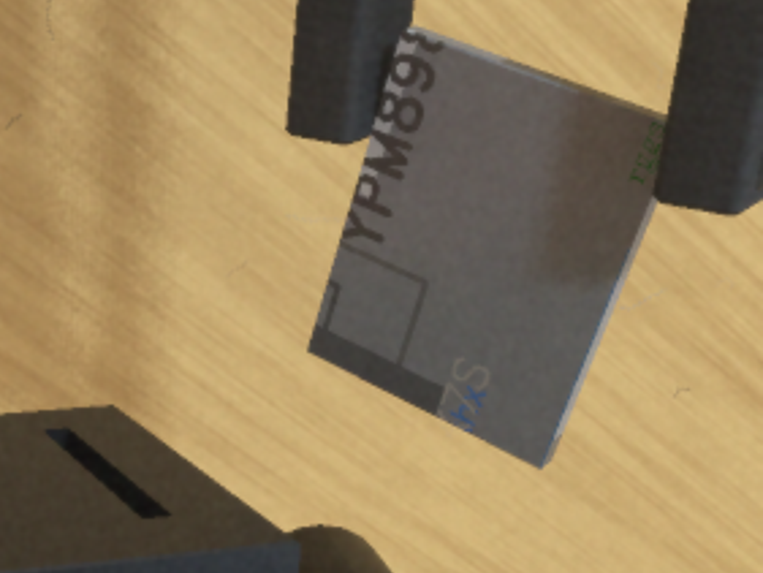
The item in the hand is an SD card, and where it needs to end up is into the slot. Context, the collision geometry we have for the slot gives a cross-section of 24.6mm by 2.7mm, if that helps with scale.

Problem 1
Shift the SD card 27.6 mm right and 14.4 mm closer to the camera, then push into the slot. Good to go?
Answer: No. That move goes the wrong way. Swing the SD card's rear end 10.7° left and 13.7° farther from the camera, pivoting on its leading end. Twist it 32.2° clockwise, as seen from its rear end. Move the SD card 27.6 mm left and 14.4 mm closer to the camera. Then slide it straight in.
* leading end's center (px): (423, 405)
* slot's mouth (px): (102, 469)
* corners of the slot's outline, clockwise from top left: (41, 430), (68, 427), (173, 516), (142, 519)
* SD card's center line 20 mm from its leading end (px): (492, 207)
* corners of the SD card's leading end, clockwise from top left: (306, 352), (317, 346), (550, 462), (540, 471)
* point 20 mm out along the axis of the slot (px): (109, 243)
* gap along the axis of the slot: 3.5 mm
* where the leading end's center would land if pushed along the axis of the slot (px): (420, 441)
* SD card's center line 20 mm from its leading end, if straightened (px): (443, 187)
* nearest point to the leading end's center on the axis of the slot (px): (103, 431)
